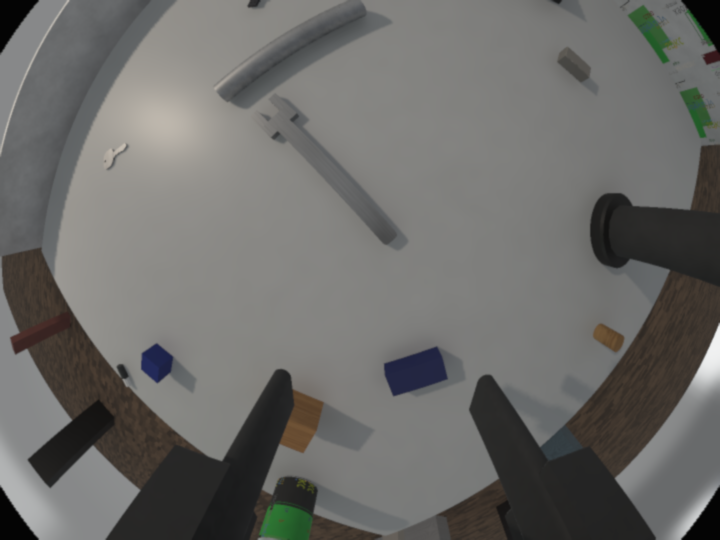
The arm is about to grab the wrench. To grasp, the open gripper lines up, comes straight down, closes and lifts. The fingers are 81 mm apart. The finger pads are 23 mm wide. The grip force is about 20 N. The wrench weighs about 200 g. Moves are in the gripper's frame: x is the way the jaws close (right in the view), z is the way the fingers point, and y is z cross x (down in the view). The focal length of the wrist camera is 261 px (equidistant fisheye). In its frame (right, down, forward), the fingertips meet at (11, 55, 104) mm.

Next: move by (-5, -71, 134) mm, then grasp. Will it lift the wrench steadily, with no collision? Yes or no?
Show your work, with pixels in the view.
Open fingertips: (329, 220) and (422, 224)
Their height above the table: 3 mm
Way in: clear.
The fingers overlap it by 5 mm from their tips.
Width at the pads: 36 mm
Once gripped, the pads press on it head-on.
Weight: about 200 g
Center of mass: (317, 159), 75 mm horizontally from the middle of where it's gripped
The pads can hold that.
Answer: Yes

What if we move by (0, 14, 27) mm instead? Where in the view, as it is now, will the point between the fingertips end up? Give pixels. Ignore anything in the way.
(381, 385)

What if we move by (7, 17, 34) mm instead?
(391, 381)

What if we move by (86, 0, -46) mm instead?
(597, 439)

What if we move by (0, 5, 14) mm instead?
(383, 387)
